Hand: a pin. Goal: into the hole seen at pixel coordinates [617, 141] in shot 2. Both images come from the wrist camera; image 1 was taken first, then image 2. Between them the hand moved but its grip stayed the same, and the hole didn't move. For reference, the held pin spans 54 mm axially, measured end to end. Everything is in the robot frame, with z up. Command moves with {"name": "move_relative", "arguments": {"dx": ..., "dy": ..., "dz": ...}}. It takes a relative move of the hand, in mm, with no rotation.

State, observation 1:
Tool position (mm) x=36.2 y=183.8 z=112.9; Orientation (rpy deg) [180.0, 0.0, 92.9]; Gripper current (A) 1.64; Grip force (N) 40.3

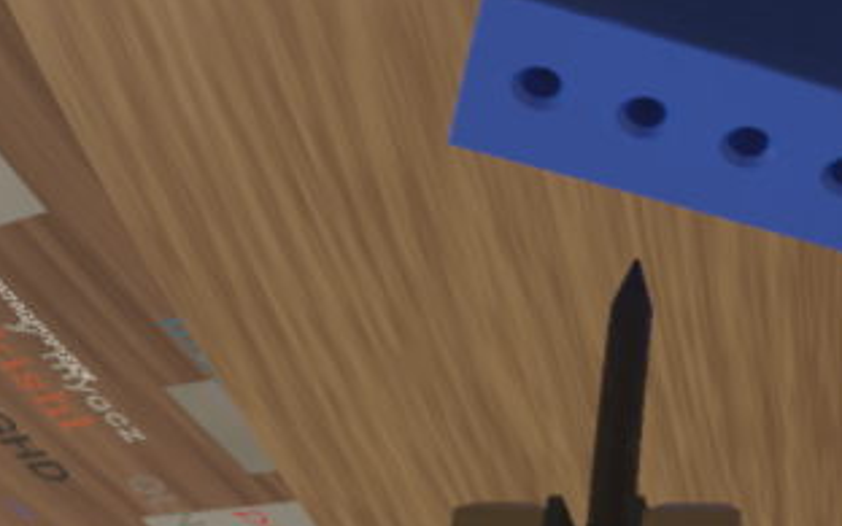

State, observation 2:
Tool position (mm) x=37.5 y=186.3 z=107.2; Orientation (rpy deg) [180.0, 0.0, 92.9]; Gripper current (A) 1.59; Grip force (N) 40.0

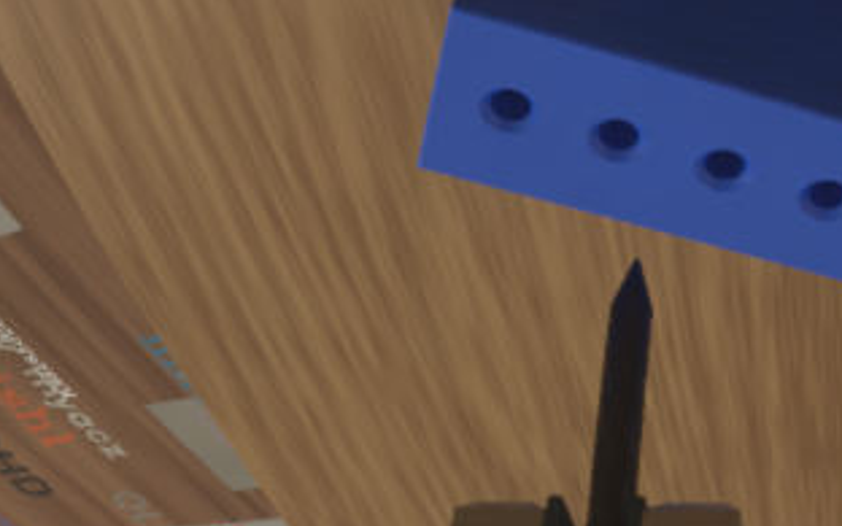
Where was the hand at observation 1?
x=36.2 y=183.8 z=112.9
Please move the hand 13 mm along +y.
{"name": "move_relative", "arguments": {"dx": 0.0, "dy": 13.0, "dz": 0.0}}
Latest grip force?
40.0 N
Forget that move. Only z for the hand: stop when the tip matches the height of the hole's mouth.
{"name": "move_relative", "arguments": {"dx": 0.0, "dy": 0.0, "dz": -16.9}}
